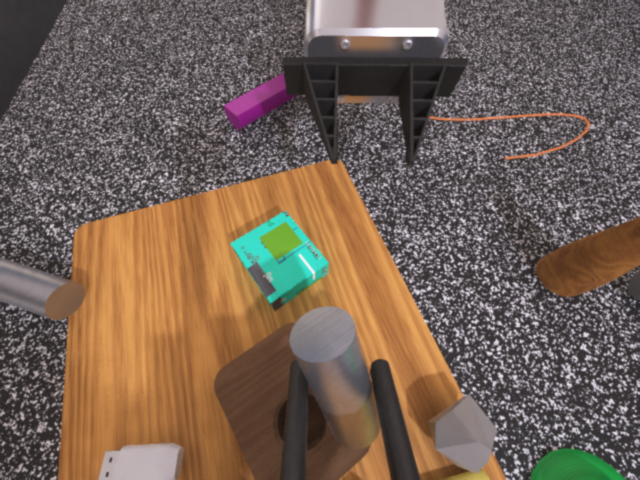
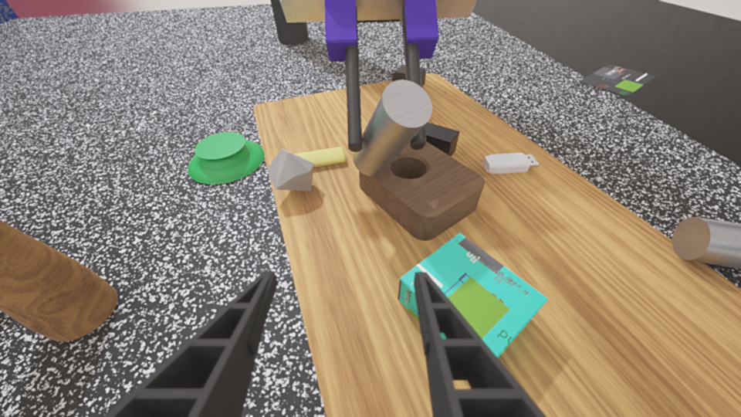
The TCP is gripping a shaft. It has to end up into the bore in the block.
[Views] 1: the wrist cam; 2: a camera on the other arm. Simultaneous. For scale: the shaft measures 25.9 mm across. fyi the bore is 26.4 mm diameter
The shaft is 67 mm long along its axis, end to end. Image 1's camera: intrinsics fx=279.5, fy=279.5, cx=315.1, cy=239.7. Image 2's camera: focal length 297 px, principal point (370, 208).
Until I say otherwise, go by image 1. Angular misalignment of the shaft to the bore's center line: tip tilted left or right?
Right

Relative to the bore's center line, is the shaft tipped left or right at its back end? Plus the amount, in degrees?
Left, 15°

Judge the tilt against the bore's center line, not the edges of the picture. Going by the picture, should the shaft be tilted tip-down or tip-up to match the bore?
tip-up

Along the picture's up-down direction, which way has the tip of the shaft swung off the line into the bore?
Downward

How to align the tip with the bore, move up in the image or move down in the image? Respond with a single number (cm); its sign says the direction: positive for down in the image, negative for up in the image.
0.2

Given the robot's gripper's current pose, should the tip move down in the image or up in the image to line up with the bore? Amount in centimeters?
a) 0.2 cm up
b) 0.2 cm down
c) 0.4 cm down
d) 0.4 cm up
b

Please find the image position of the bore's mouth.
(301, 421)

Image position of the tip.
(355, 419)

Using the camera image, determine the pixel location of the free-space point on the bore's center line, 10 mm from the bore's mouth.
(300, 423)

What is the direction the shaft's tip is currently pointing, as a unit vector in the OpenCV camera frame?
[0.26, 0.82, 0.51]

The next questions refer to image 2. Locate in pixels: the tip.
(370, 158)

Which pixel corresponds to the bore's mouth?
(408, 165)

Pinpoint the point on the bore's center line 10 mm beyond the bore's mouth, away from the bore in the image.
(409, 154)

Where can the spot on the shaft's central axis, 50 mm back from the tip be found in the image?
(395, 121)

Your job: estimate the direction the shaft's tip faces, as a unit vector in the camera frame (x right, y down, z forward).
[-0.27, 0.24, 0.93]

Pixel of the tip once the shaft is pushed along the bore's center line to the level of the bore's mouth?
(370, 168)

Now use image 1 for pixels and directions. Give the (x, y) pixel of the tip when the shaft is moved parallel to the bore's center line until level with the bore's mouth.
(353, 418)
